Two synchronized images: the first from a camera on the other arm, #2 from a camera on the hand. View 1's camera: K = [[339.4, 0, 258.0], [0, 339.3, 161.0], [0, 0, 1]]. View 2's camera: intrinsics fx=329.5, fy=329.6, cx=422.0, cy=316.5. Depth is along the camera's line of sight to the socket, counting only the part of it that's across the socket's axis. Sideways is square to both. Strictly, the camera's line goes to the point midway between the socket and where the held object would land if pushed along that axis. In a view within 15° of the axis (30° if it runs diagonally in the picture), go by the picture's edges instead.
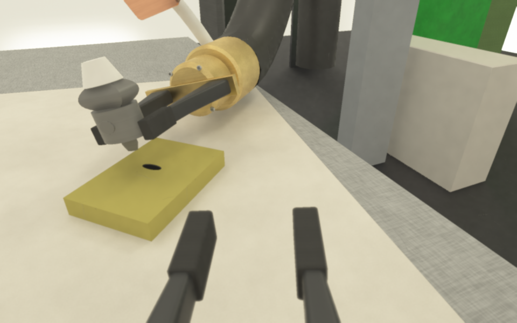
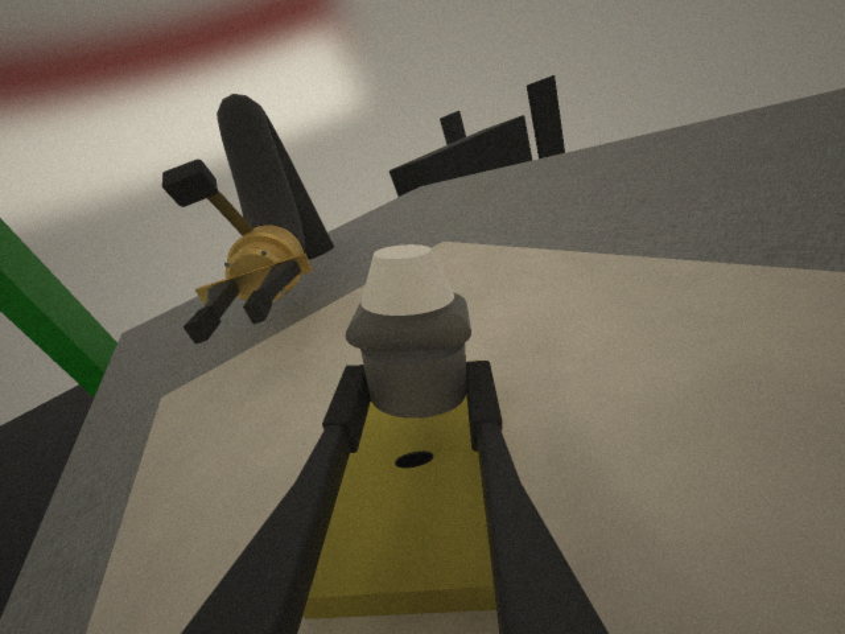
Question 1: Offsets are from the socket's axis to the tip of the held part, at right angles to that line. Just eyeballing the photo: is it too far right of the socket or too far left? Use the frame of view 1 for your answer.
It's too far left.
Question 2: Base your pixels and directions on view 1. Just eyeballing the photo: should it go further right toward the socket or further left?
It should go further right.
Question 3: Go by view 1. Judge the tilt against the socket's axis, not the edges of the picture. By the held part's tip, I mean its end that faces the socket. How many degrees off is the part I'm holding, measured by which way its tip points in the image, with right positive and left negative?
11°
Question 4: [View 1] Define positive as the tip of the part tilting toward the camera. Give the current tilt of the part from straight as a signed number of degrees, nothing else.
10
